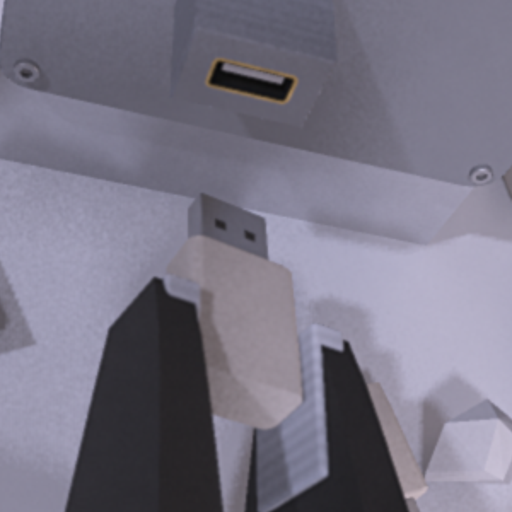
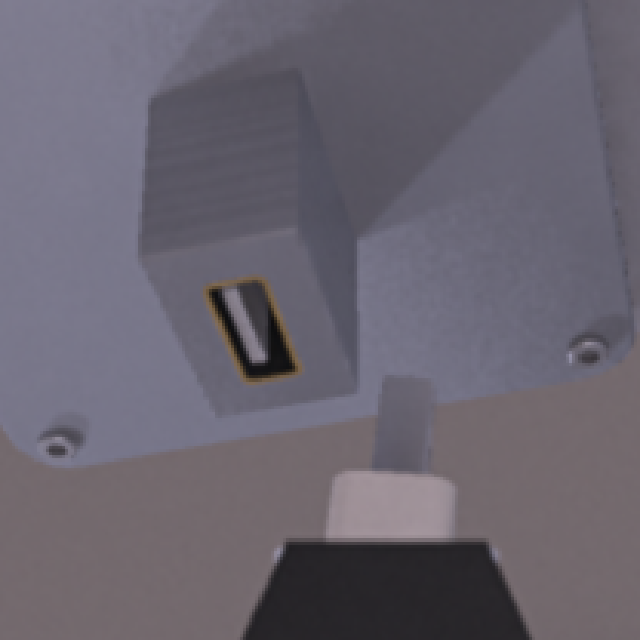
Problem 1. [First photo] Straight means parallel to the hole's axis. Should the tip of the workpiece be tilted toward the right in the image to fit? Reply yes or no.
yes
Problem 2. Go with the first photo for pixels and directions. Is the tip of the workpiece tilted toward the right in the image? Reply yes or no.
no
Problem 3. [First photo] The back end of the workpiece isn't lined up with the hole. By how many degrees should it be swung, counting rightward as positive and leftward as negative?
-2°
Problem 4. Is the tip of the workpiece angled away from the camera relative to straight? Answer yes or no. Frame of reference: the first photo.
yes
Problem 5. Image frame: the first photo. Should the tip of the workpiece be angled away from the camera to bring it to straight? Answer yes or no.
no
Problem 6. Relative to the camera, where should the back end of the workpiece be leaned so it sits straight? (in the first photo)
Away from the camera
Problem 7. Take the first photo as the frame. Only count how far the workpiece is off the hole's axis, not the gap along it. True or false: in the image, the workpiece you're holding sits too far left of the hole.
True
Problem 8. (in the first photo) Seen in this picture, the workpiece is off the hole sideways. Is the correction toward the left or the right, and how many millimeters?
Toward the right, 3.8 mm
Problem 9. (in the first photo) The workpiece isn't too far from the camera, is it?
Yes, it is.
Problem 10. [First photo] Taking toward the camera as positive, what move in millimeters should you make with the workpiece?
14.0 mm
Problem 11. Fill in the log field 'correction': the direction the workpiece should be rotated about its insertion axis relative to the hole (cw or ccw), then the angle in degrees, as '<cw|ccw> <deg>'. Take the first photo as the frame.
ccw 13
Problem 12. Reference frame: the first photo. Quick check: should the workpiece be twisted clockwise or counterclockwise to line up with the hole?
counterclockwise
